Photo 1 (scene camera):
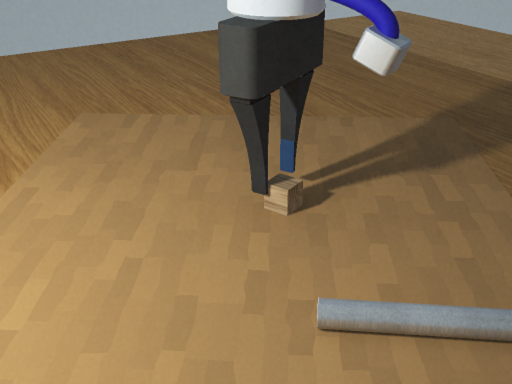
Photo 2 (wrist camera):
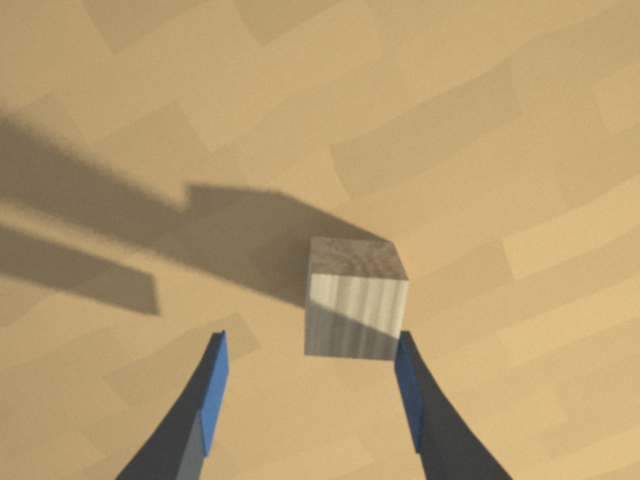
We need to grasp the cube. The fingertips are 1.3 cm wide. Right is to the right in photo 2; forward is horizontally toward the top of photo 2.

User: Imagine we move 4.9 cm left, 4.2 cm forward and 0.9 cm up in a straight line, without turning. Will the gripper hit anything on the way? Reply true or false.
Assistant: true
